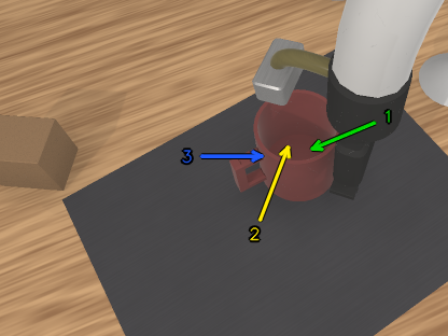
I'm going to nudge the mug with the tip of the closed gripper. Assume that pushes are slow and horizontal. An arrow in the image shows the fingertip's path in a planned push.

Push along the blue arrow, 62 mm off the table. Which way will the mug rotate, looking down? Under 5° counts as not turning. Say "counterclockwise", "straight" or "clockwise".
counterclockwise
